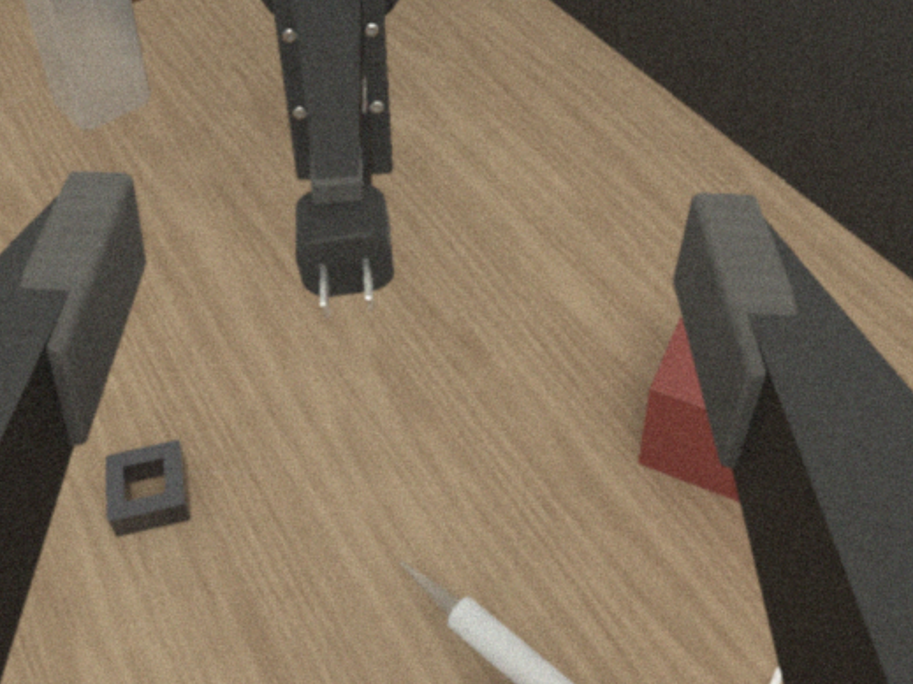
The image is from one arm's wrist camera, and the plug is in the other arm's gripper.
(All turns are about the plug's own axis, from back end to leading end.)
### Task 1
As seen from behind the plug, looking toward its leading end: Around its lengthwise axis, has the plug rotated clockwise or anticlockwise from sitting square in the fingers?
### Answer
Clockwise
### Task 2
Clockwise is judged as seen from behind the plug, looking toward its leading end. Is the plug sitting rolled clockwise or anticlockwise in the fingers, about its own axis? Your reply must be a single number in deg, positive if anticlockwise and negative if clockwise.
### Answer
-5
